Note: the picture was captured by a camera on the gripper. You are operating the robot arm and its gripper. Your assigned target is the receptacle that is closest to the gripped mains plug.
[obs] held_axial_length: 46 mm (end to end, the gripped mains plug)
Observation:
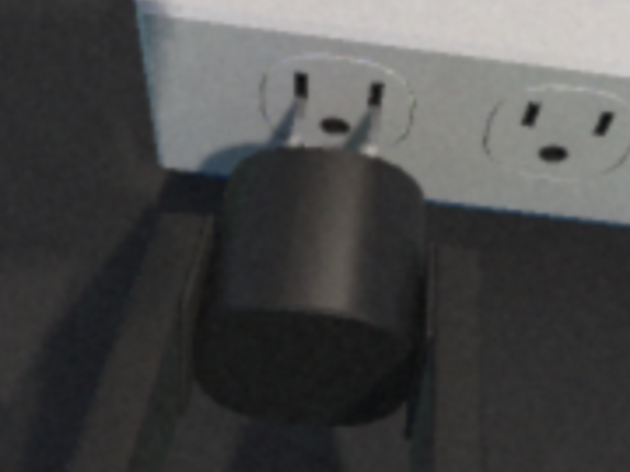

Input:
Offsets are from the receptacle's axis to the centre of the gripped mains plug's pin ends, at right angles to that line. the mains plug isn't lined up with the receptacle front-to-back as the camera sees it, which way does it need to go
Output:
forward, toward the camera

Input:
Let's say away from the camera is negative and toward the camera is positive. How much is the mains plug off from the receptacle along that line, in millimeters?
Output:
-5.7 mm

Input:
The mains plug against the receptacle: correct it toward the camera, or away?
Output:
toward the camera

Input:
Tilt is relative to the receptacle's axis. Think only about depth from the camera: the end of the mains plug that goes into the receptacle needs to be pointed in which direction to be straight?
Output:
Toward the camera
